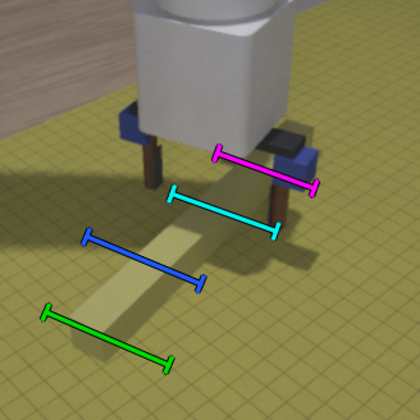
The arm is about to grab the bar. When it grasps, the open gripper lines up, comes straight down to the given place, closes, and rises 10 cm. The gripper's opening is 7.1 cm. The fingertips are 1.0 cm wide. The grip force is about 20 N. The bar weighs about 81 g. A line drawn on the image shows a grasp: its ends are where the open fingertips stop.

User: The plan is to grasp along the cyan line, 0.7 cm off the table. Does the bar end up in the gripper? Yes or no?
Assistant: Yes
